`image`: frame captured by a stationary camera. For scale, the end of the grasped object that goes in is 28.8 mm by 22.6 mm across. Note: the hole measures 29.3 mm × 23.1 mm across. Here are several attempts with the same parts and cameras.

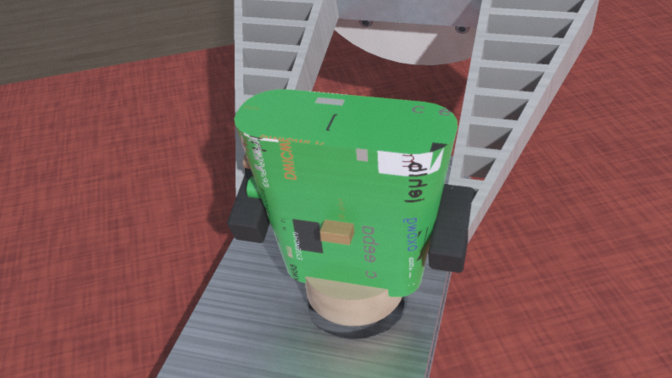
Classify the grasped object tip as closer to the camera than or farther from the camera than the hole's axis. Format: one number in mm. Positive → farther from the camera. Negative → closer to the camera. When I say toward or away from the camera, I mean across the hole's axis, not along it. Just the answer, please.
0.0
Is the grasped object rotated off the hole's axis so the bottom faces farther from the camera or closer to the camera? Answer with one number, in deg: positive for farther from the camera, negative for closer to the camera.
0
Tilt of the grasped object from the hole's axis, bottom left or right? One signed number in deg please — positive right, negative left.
0
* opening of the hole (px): [355, 298]
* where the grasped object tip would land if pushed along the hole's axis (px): [355, 298]
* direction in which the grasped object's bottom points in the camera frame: [0.06, 0.75, 0.65]

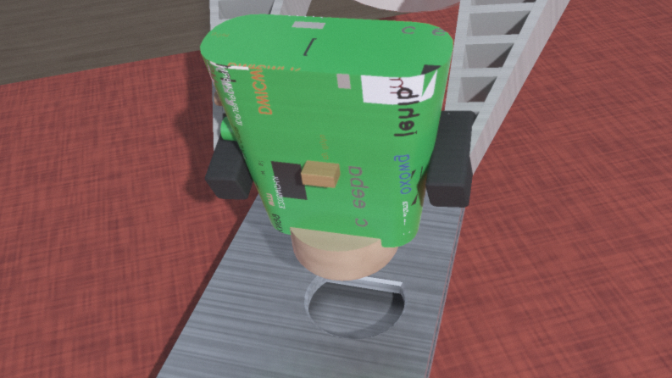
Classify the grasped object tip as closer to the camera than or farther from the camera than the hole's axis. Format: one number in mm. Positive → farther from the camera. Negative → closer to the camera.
-4.5
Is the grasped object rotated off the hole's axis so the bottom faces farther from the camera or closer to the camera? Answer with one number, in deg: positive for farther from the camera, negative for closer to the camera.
2
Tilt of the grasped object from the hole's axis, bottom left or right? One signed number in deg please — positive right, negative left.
2
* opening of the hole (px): [355, 298]
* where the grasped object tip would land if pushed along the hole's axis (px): [351, 310]
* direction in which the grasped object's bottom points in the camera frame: [0.09, 0.72, 0.68]

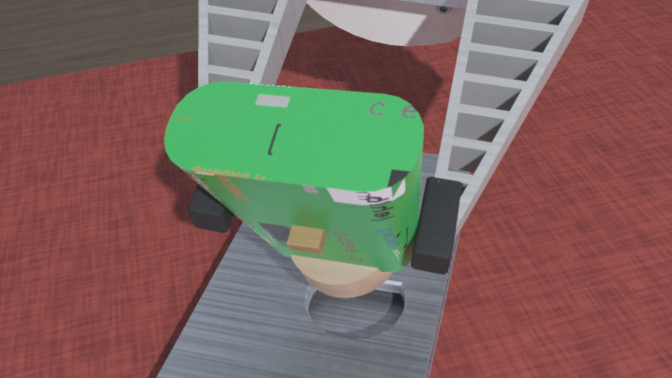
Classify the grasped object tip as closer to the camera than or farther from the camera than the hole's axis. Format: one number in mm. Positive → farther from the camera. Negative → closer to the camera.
-3.4
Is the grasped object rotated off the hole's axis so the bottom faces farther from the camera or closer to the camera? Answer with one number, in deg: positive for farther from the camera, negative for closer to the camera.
22
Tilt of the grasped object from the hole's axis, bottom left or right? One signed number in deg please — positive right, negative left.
10
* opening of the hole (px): [355, 298]
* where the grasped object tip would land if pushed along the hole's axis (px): [354, 307]
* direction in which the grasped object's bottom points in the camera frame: [0.22, 0.43, 0.88]
